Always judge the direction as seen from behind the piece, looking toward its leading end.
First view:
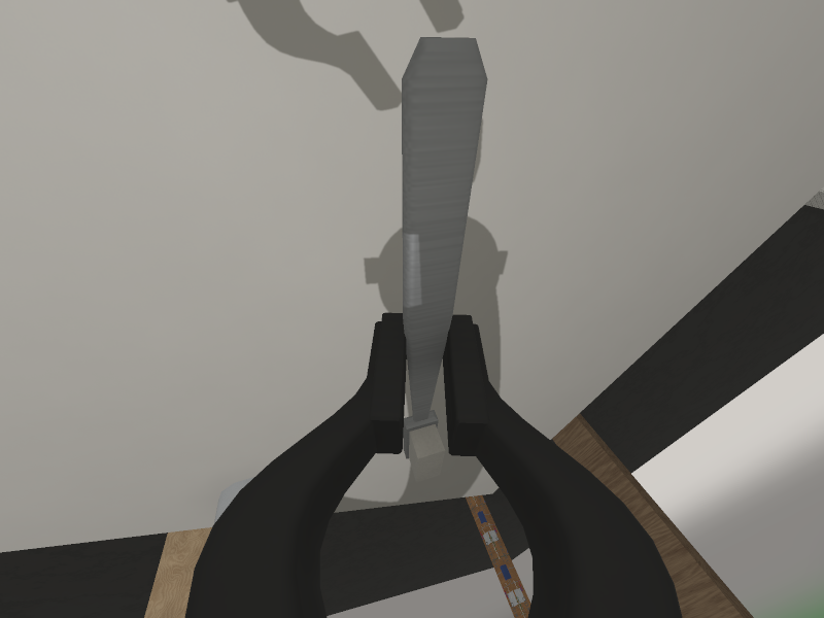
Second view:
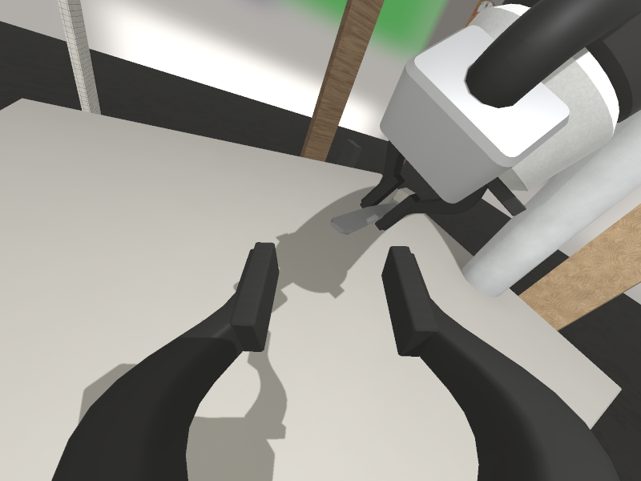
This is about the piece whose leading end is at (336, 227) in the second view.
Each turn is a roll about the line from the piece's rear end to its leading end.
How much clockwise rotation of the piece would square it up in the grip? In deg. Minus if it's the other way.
-19
